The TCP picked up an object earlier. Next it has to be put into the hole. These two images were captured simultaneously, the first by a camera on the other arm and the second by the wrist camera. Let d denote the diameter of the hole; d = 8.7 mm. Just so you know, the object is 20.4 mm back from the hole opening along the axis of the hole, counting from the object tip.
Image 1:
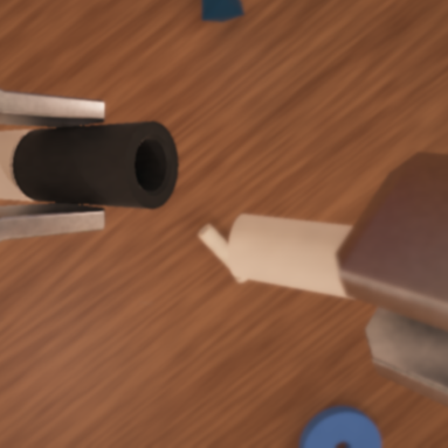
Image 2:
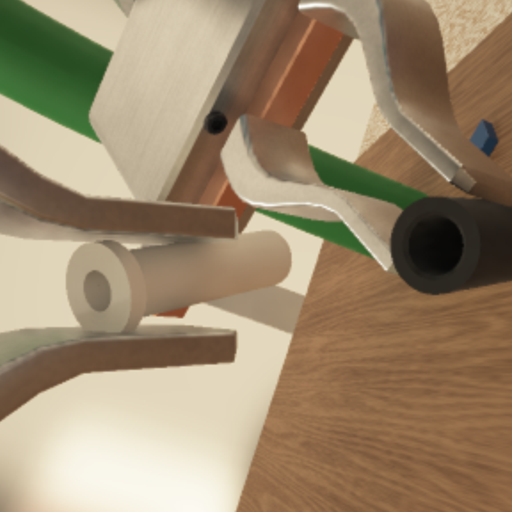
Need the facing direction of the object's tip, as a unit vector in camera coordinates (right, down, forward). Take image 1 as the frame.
[-0.84, -0.05, 0.53]
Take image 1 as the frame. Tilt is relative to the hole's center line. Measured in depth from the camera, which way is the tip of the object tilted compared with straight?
Toward the camera
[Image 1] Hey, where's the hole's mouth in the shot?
(154, 165)
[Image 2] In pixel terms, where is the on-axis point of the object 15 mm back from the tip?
(190, 272)
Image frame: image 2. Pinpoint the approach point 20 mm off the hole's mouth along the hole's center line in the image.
(360, 250)
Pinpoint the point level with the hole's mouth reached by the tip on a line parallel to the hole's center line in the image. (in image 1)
(111, 231)
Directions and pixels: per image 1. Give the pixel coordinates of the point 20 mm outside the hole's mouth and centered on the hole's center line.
(272, 165)
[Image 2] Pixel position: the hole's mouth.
(433, 245)
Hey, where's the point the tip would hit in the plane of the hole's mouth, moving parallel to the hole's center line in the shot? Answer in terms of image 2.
(351, 252)
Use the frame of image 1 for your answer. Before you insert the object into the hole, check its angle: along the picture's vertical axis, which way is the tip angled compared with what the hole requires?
Up
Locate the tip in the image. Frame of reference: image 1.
(241, 245)
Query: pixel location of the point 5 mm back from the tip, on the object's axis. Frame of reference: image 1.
(282, 251)
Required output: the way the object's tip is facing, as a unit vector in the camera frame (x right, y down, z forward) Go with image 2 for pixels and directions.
[0.58, -0.17, 0.80]
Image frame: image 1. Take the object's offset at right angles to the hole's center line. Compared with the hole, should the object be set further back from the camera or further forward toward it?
Further back
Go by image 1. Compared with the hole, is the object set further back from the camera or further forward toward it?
Further forward
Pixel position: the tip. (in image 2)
(269, 257)
